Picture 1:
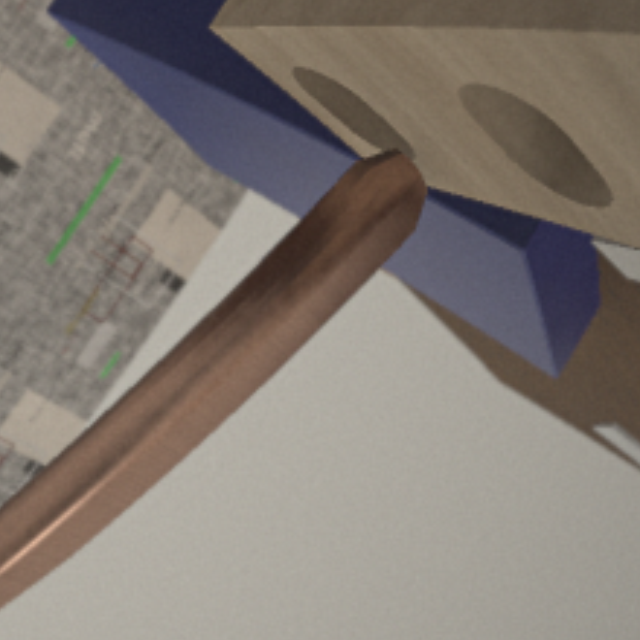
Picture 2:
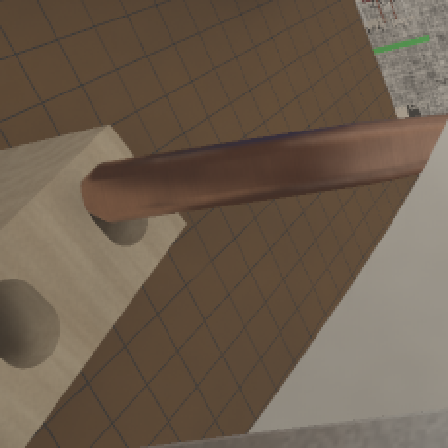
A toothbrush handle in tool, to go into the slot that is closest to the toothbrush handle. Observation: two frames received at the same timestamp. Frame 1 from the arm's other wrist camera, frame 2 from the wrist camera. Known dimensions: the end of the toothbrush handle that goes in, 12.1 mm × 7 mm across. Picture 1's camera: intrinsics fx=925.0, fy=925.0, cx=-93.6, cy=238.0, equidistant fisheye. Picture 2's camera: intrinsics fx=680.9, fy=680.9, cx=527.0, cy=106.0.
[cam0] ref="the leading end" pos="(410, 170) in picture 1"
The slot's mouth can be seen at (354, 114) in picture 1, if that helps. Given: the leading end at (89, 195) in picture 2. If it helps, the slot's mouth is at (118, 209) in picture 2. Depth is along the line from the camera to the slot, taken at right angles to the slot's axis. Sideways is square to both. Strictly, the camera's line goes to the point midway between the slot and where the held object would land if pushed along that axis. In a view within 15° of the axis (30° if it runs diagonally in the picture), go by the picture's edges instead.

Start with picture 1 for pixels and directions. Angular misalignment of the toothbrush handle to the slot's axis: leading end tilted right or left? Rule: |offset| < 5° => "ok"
Right
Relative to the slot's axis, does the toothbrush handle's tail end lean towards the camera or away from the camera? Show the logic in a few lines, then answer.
If it were straight, the toothbrush handle would be seen about 76° from end-on
It's seen about 78° from end-on
Its tail end leans 78 - 76 = 2° away from the camera, so its leading end points towards the camera
=> Away
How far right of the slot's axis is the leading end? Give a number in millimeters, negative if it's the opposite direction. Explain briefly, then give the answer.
Leading end at (410, 170), slot at (354, 114)
Gap along the axis ≈ 1.5 mm
Pushed straight in, it lands at (417, 158)
Its miss has a component of 77.2 px right
Scale that way ≈ 9.44 px/mm
Offset = 77.2 / 9.44 = 8.2 mm
=> 8.2
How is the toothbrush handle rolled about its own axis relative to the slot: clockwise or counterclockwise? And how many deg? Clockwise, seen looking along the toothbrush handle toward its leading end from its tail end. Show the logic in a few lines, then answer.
Across its leading end, its midline runs from (397, 159) to (424, 181)
Matched to the slot, that would run from (401, 165) to (420, 175)
So it's rolled about 28° clockwise
=> 28° clockwise
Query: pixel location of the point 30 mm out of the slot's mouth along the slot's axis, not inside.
(197, 353)
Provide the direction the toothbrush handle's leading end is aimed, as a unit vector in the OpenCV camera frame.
[0.67, -0.71, -0.22]
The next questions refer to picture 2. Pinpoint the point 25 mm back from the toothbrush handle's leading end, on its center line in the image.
(213, 176)
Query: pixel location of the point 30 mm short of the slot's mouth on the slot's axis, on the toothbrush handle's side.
(242, 184)
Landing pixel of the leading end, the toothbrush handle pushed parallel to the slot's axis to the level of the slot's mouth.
(83, 196)
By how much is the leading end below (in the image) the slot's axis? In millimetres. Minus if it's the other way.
-3.9
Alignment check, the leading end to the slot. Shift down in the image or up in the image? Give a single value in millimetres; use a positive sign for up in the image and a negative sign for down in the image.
-3.9
